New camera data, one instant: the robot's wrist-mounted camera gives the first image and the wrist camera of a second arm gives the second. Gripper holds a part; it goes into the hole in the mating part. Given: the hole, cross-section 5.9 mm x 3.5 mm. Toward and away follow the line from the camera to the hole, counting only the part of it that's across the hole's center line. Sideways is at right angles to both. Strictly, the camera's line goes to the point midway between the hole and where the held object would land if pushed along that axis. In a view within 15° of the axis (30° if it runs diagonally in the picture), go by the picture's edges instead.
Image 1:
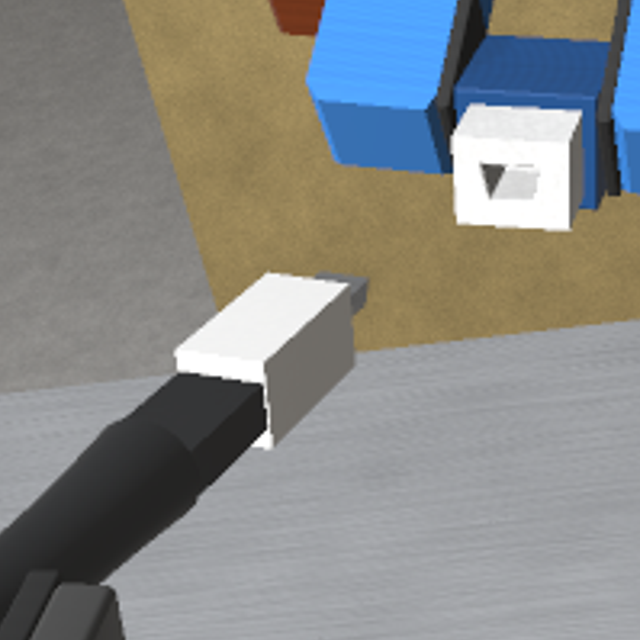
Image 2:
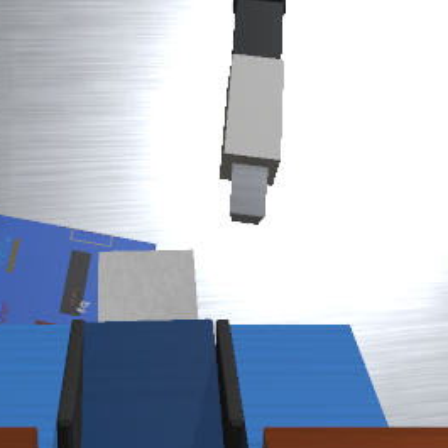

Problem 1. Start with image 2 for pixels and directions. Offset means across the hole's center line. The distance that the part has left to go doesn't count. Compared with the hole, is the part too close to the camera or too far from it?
Too far
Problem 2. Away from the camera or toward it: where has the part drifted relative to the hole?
Away from it
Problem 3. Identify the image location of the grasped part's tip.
[246, 219]
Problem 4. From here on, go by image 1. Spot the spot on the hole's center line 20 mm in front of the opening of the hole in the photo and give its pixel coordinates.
[471, 269]
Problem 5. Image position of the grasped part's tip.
[346, 287]
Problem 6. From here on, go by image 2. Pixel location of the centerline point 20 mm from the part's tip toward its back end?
[253, 100]
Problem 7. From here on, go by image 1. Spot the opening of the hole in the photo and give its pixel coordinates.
[511, 184]
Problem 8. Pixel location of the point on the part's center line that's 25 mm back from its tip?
[227, 396]
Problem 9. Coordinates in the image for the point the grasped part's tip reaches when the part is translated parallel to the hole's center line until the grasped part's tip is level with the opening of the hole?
[370, 246]
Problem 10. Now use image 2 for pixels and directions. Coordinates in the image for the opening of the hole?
[145, 265]
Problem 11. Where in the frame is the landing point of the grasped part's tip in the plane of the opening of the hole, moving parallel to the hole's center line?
[254, 286]
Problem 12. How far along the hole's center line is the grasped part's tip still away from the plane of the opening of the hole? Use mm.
9.7 mm
